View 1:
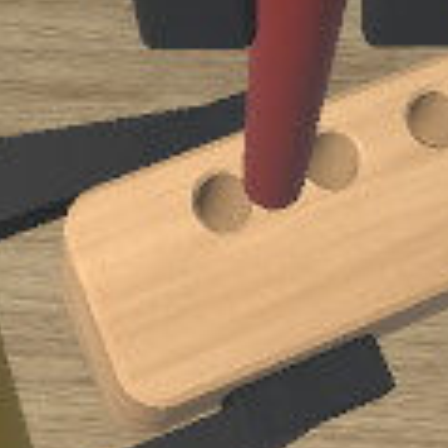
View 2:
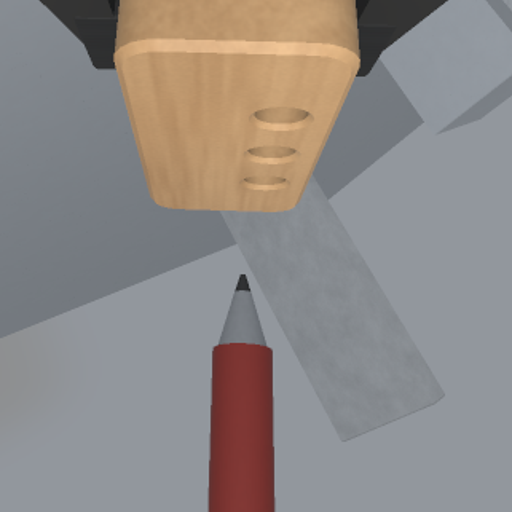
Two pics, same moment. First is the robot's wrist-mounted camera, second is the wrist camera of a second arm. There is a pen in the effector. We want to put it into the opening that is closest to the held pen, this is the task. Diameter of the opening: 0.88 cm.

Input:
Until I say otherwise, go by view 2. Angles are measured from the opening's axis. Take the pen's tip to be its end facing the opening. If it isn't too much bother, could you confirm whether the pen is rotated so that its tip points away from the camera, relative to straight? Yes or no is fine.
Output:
Yes

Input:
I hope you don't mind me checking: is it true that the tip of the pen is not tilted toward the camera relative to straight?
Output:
Yes

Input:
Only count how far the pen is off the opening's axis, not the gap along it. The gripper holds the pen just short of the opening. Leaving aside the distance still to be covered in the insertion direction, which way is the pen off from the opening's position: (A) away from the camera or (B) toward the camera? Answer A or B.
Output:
A

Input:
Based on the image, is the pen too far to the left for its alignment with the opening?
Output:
Yes

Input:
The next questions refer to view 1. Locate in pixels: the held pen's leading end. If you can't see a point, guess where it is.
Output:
(271, 193)

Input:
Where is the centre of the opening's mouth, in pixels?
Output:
(225, 199)

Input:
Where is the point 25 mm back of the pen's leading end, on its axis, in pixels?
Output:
(277, 155)

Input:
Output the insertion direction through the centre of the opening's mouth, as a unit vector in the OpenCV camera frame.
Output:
[-0.13, 0.36, 0.92]

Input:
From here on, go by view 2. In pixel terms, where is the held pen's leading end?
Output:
(242, 275)

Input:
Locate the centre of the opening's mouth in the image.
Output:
(281, 119)

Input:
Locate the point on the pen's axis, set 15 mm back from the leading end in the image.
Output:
(242, 387)

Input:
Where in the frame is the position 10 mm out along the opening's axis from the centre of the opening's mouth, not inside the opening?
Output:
(282, 180)

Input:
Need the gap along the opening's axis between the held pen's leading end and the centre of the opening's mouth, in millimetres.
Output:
24.0

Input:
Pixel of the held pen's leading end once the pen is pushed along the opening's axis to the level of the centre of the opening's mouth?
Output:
(243, 121)

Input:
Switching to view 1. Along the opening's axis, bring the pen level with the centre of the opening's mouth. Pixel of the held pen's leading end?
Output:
(249, 232)

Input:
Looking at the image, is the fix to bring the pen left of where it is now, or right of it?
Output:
The fix is to bring it left.

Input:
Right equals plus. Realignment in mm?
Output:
-3.7 mm

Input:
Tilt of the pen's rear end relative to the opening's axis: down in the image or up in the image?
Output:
Down

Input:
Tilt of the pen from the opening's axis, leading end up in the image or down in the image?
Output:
Up
